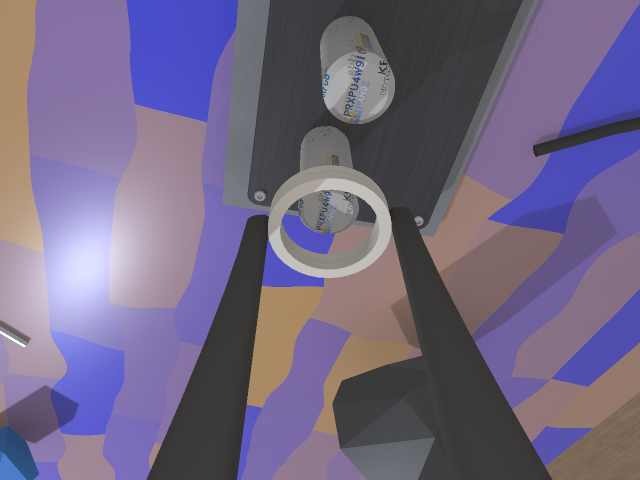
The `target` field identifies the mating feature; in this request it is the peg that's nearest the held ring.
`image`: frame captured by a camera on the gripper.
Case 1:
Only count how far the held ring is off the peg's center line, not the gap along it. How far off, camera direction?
1.2 mm too close to the camera.
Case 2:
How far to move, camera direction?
1.2 mm away from the camera.
